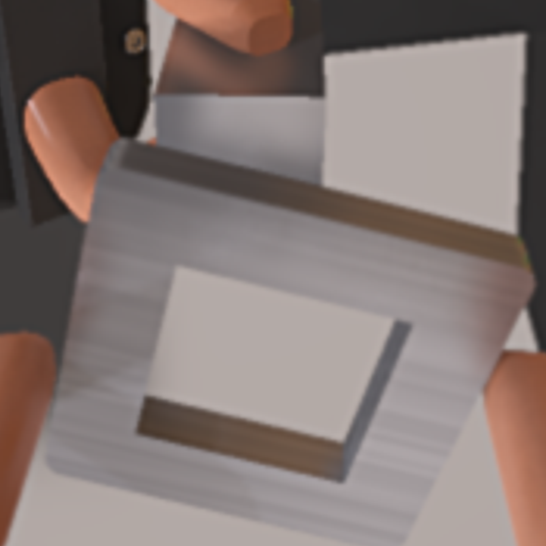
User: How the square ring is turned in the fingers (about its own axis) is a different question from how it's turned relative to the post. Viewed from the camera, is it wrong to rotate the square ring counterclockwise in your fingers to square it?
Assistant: No
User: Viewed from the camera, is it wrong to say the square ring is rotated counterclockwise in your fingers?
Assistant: Yes
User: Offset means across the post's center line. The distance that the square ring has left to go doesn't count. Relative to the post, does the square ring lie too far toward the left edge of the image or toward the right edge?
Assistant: It lies too far toward the right edge.
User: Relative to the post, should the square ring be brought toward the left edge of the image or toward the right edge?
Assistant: It should be brought toward the left edge.
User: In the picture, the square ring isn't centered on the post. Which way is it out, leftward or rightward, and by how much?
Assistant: Rightward, 4.3 mm
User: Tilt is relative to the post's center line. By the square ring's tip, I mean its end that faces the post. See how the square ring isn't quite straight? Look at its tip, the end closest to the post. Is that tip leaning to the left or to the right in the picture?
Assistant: Right
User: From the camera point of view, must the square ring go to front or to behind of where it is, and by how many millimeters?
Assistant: To front, 3.9 mm
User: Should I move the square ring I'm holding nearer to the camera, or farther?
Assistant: I should move it nearer.
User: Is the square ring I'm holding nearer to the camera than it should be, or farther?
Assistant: It's farther than it should be.
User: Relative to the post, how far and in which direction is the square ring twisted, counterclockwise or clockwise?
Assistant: It's twisted 14° clockwise.
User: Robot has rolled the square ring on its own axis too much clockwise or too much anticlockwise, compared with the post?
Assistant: clockwise
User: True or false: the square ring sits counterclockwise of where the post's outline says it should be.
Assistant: False.
